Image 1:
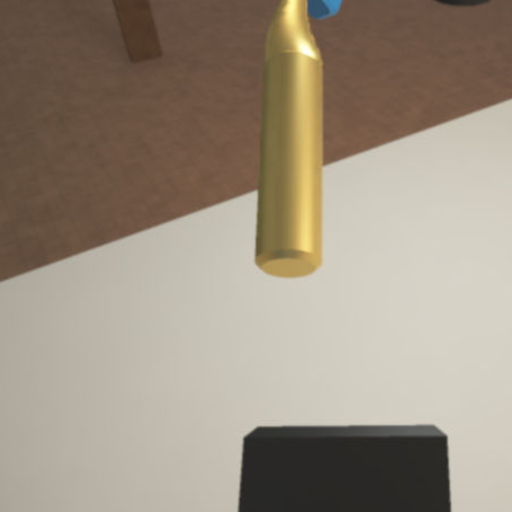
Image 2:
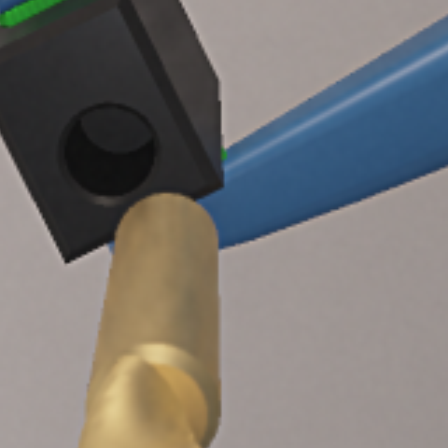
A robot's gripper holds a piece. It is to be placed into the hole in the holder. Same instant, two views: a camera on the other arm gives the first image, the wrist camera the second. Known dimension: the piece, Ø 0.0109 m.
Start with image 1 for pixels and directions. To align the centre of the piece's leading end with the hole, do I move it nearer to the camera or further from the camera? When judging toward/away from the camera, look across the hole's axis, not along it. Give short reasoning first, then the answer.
Image 1: leading end at [288, 268], hole at [325, 431]
Image 2: leading end at [167, 240], hole at [109, 154]
Let g be the gap along the axis, d the offset away from image 1's camera, and s the offset to the right in image 1
s ≈ -6.7 mm
In image 1 it looks 25.0 mm out along the axis: 1.0 g - 0.09 d = 25.0
In image 2 it looks 7.2 mm out along the axis: 0.26 g + 0.7 d - 0.66 s = 7.2
Solving: g = 24.5 mm, d = -5.1 mm
Final answer: Further
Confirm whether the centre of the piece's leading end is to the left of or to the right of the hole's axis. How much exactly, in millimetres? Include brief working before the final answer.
Leading end at [288, 268], hole at [325, 431]
Gap along the axis ≈ 24.7 mm
Pushed straight in, it lands at [280, 428]
Its miss has a component of 44.7 px to the left
Scale that way ≈ 6.71 px/mm
Offset = 44.7 / 6.71 = 6.7 mm
Final answer: Left, 6.7 mm
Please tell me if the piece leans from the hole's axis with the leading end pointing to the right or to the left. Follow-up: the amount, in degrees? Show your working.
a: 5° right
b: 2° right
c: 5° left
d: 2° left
Leading end at [288, 268]
50 mm back along its center line: [294, 28]
If it were straight, that would be at [301, 25]
The difference has a component of 7.2 px to the left
At about 5.21 px/mm, that's 7.2 / 5.21 = 1.4 mm
Its tail end leans asin(1.4 / 50) = 2° that way, so its leading end points to the right
Final answer: b
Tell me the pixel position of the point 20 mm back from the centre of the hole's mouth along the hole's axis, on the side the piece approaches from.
[328, 306]
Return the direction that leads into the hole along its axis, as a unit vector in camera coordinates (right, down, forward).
[0.01, 0.92, -0.38]
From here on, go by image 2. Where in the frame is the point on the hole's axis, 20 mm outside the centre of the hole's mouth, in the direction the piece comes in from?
[97, 200]
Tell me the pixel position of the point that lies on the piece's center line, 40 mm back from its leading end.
[152, 412]
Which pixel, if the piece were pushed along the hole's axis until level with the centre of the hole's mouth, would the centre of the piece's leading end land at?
[172, 177]
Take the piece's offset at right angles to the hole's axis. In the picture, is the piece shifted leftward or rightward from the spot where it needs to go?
It's shifted rightward.
